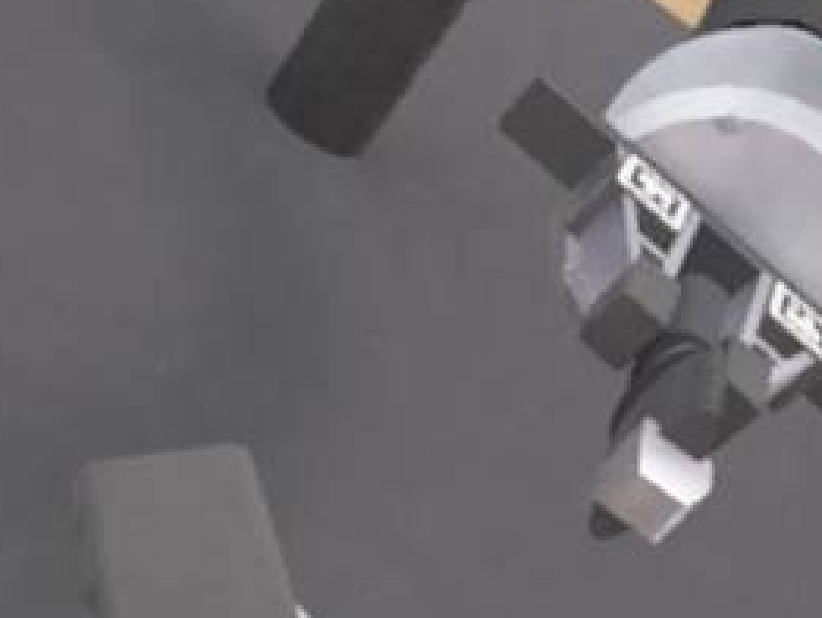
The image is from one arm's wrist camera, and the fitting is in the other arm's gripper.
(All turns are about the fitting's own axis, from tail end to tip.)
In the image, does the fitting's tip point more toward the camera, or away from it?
toward
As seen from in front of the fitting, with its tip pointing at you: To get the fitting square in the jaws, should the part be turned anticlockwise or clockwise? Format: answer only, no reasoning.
clockwise
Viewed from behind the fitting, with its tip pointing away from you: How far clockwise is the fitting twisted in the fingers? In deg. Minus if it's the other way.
5.7
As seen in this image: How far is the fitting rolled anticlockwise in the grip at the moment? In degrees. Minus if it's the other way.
5.7
